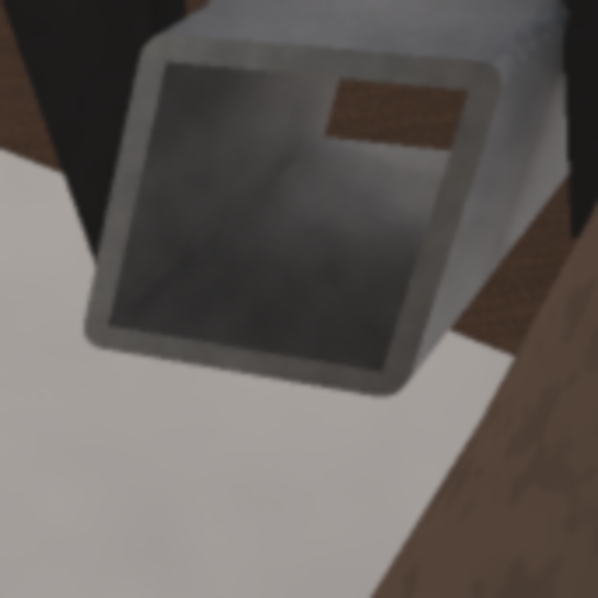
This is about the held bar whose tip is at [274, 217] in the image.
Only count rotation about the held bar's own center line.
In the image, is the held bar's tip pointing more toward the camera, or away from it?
toward
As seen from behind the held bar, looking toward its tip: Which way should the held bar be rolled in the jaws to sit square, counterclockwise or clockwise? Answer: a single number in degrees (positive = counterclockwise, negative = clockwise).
-19
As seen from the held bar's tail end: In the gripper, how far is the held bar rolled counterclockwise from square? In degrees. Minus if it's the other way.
19
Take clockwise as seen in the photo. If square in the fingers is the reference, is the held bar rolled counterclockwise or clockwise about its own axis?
clockwise
